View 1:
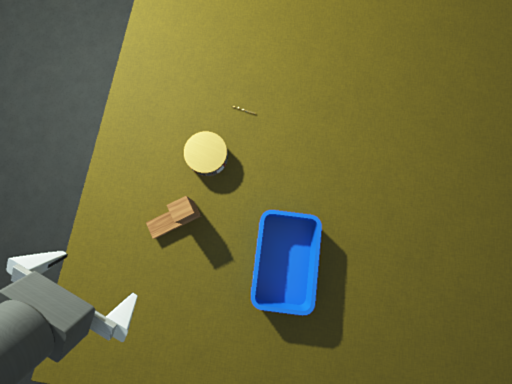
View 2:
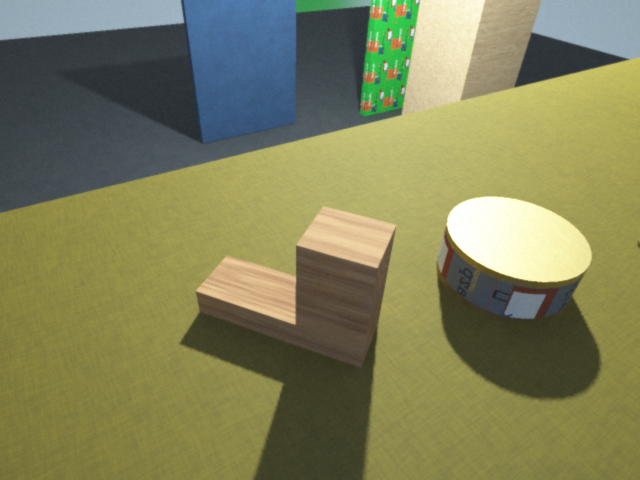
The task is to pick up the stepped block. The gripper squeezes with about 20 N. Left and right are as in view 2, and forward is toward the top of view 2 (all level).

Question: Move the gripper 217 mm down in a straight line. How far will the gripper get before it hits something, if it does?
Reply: About 211 mm
